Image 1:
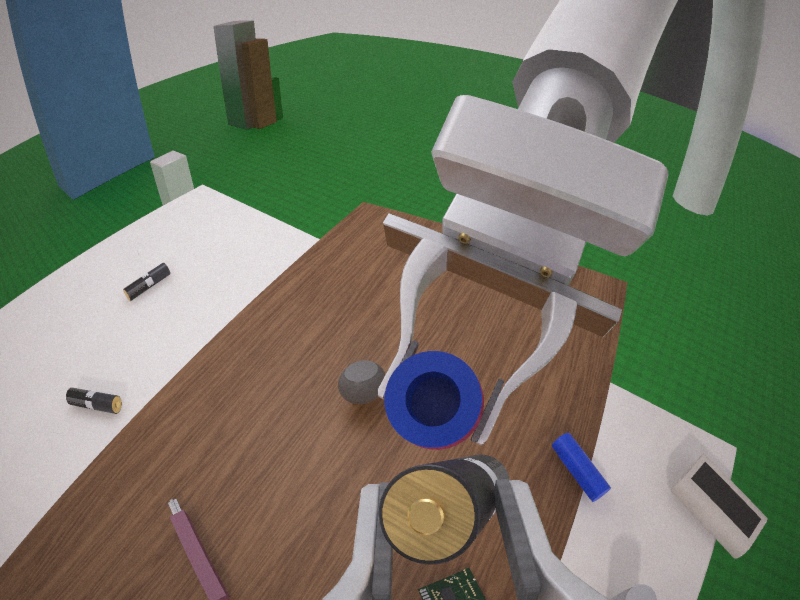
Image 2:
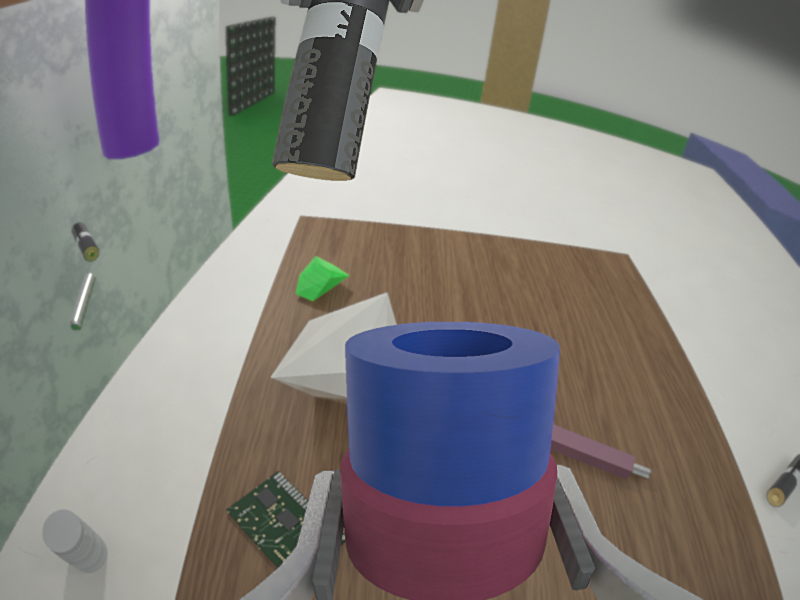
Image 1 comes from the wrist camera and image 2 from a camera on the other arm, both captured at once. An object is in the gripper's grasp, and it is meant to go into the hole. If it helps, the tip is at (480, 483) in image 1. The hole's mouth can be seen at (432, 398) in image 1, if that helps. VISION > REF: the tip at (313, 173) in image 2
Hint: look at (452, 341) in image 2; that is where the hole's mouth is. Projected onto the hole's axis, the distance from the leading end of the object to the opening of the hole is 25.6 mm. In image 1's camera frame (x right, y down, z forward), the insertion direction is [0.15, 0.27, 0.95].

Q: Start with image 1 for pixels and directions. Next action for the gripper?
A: Tilt the object's back end 10° to the right, pivoting on its tip. Shift the object 13 mm to the left and 23 mm toward the top of the picture. Then guide it straight in.
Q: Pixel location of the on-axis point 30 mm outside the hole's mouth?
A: (424, 390)
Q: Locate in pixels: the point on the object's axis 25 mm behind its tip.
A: (461, 495)
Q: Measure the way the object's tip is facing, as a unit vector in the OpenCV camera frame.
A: [0.32, 0.29, 0.90]
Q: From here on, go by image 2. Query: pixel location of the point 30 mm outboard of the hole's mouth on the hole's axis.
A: (450, 123)
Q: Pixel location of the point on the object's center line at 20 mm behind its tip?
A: (334, 65)
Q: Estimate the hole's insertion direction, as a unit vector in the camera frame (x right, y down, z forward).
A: [0.01, 0.99, 0.14]
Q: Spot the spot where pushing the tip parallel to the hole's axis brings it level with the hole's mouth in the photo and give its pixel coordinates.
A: (316, 322)
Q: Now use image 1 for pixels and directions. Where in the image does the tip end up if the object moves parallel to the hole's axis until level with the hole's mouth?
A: (477, 473)
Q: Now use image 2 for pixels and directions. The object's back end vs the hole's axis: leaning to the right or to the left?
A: Right
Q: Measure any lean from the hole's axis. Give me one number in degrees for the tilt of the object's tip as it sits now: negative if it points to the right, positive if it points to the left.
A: +10°
